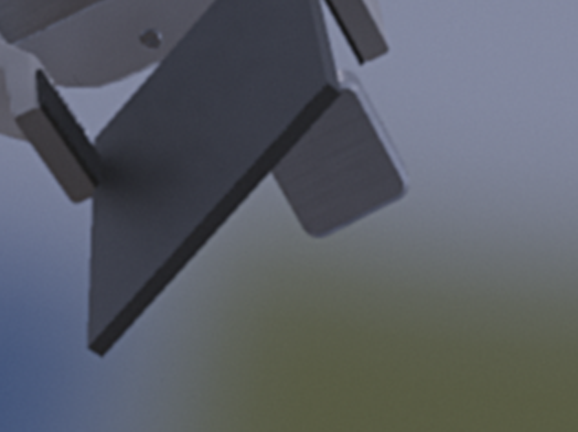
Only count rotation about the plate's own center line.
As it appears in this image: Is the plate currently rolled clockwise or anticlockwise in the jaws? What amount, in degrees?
Anticlockwise, 23 degrees
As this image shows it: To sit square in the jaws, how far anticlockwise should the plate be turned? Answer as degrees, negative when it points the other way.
-23
